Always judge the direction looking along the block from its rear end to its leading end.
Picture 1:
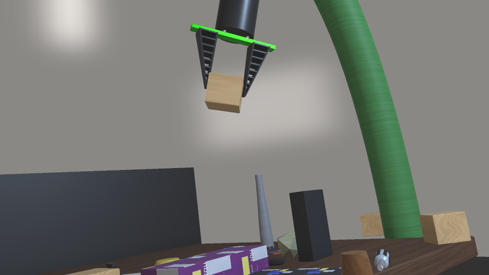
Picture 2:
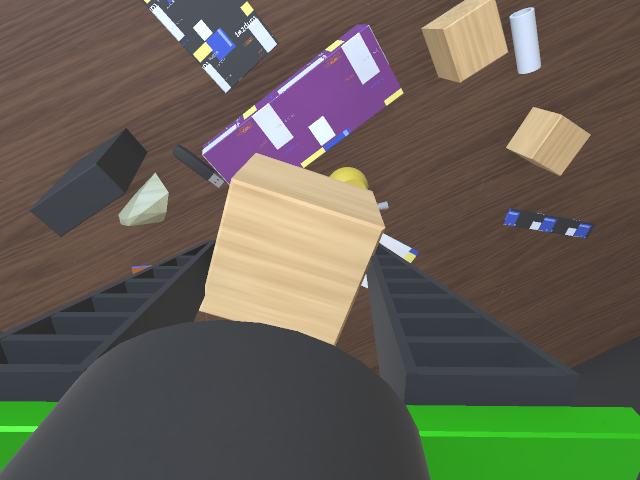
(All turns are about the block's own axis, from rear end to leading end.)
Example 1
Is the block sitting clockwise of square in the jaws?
Yes

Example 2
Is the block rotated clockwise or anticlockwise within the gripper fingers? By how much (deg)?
Clockwise, 19°

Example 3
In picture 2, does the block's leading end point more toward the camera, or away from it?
Away
